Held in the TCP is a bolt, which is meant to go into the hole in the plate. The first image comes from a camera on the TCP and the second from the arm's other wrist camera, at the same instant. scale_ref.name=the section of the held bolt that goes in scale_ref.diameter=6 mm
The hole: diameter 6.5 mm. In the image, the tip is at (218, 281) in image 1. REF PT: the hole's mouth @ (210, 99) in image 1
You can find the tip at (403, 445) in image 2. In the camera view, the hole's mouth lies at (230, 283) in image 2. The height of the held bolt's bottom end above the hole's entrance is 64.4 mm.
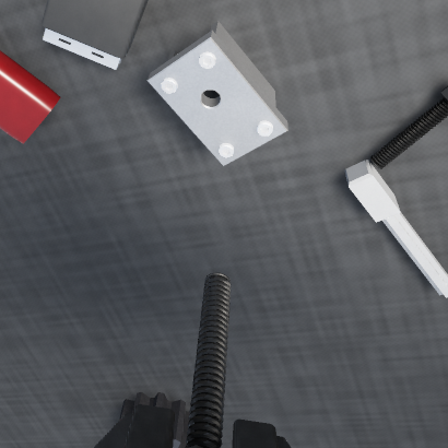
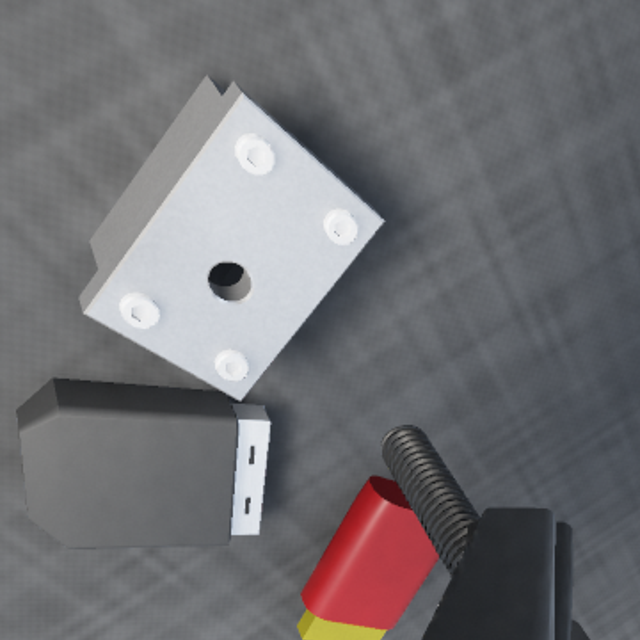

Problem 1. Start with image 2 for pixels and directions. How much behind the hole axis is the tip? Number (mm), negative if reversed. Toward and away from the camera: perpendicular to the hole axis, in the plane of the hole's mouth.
-5.6
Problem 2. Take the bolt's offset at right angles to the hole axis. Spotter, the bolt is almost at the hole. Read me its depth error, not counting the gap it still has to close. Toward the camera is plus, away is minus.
+5.6 mm
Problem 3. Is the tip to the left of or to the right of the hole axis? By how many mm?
9.8 mm right
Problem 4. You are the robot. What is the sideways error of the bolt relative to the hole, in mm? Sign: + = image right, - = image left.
+9.8 mm
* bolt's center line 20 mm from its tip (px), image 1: (210, 370)
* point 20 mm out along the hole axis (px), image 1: (204, 133)
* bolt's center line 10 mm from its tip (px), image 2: (433, 494)
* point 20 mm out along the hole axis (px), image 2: (259, 340)
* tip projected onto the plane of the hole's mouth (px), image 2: (269, 227)
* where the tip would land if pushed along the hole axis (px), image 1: (232, 122)
